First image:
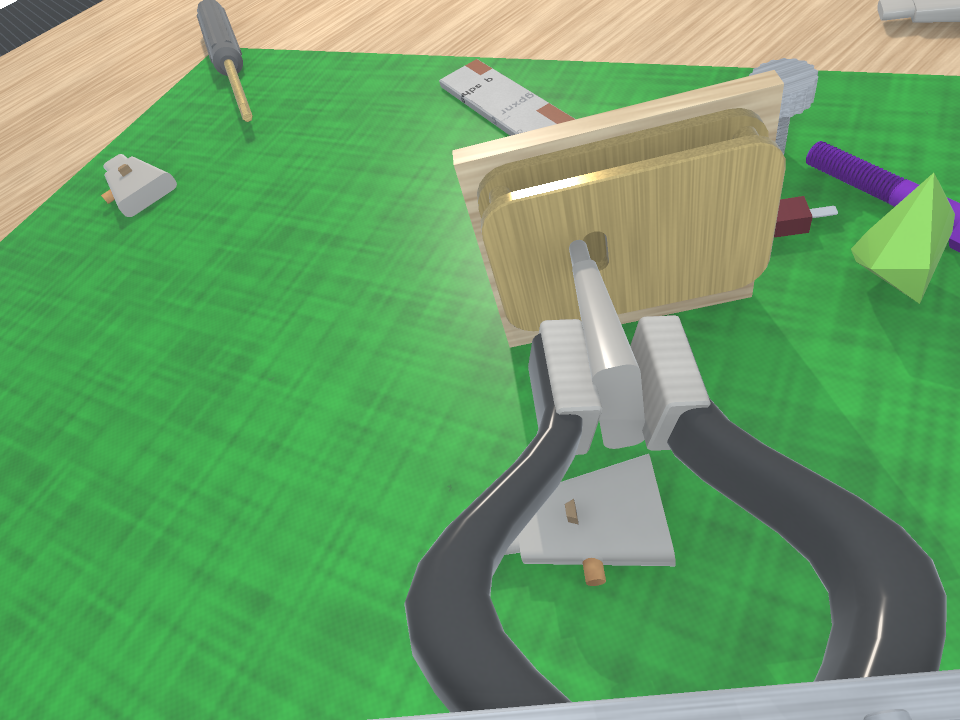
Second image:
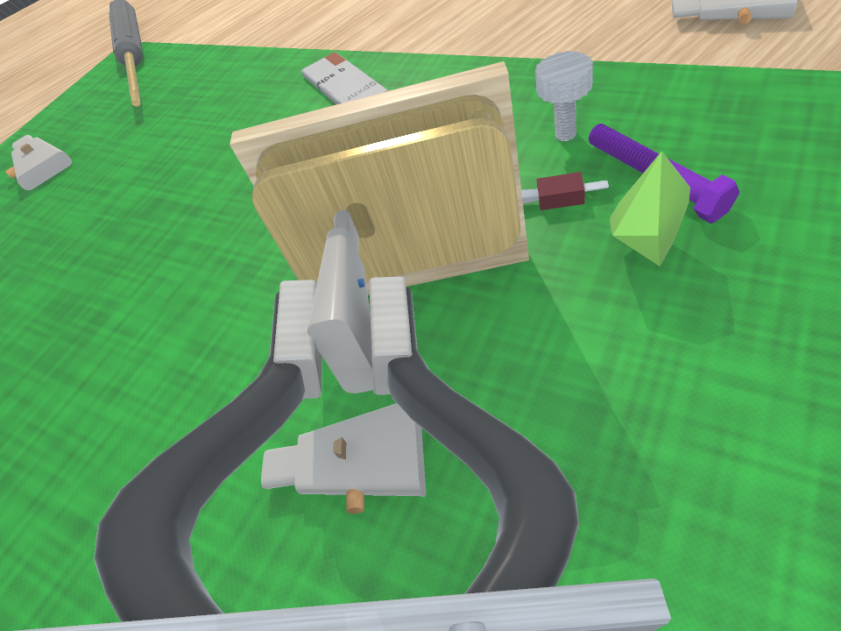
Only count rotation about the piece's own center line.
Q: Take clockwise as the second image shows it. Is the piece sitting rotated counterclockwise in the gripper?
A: yes
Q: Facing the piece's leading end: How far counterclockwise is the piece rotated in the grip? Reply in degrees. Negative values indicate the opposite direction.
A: -16
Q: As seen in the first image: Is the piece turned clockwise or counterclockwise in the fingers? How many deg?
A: 16° counterclockwise
